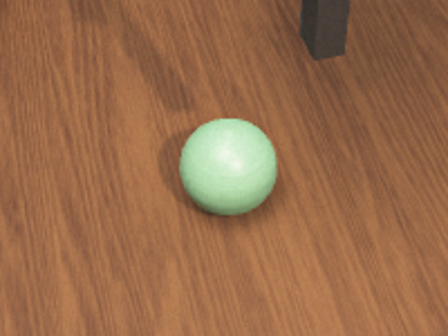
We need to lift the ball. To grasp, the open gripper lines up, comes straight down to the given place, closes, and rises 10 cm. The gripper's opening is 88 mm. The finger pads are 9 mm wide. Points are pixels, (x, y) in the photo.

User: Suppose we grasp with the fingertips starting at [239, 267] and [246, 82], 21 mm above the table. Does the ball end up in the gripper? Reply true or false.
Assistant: true
